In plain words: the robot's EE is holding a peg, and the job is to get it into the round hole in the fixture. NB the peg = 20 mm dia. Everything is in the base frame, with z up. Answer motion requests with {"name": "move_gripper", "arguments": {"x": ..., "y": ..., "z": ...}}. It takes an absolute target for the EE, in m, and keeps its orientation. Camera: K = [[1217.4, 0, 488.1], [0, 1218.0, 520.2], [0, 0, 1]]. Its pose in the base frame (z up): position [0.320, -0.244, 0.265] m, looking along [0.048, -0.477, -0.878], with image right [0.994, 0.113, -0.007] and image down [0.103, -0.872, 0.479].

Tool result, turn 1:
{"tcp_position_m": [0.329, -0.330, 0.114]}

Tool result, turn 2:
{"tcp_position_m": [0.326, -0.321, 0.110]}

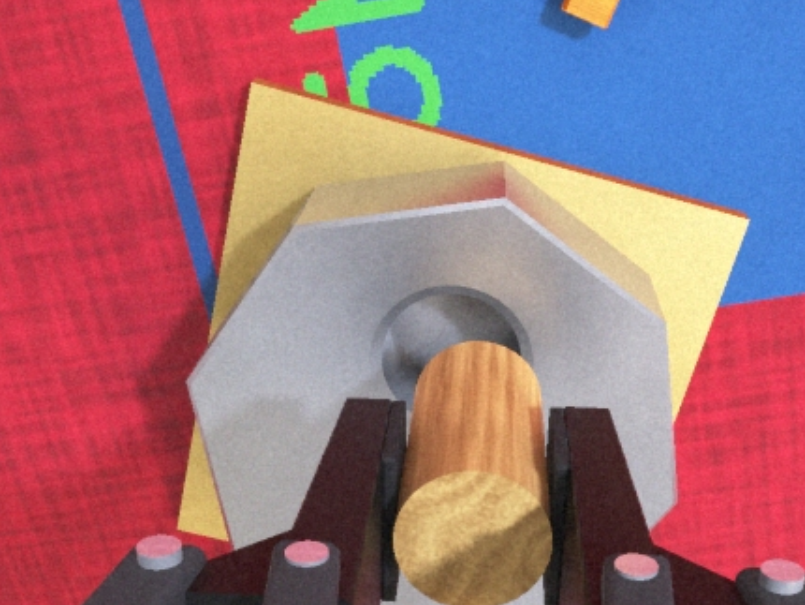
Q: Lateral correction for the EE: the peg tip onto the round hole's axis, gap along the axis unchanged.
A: {"name": "move_gripper", "arguments": {"x": 0.321, "y": -0.320, "z": 0.110}}
